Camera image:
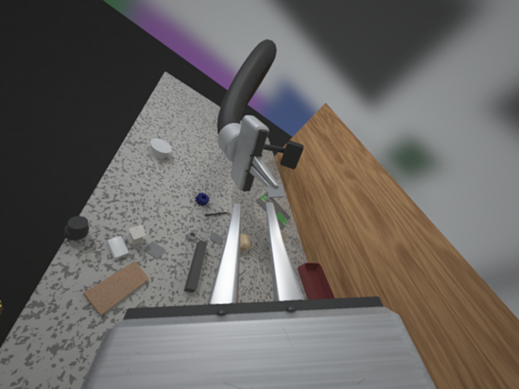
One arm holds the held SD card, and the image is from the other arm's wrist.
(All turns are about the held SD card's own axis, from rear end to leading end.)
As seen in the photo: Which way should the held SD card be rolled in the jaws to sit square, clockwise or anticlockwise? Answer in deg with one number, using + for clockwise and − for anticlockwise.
19

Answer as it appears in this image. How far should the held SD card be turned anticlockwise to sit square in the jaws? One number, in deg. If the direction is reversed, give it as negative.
-19

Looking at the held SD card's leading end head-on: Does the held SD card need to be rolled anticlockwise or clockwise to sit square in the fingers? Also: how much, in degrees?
19° clockwise

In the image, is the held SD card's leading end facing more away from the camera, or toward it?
toward

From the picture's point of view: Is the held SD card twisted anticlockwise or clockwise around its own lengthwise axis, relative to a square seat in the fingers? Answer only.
anticlockwise
